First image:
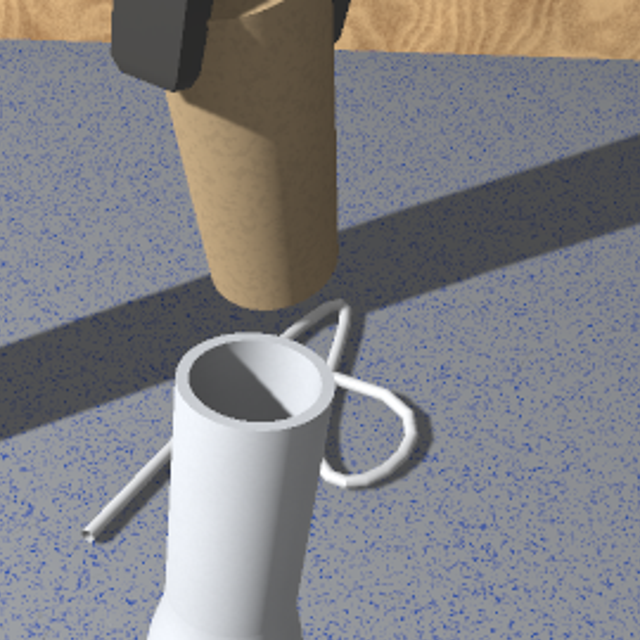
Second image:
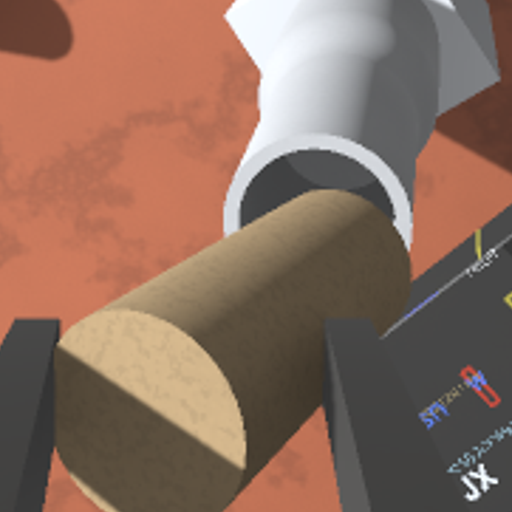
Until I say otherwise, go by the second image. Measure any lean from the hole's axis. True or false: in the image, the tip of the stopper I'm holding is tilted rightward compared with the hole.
True
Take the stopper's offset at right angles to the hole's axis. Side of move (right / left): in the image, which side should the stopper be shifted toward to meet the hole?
Left
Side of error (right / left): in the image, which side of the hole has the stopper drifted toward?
Right
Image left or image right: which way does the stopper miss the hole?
Image right
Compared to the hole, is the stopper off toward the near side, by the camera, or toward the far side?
Toward the near side, 2.3 mm.
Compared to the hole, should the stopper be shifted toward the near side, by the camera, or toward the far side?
Toward the far side, 2.3 mm.
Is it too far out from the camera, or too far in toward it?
Too far in toward the camera, 2.3 mm.
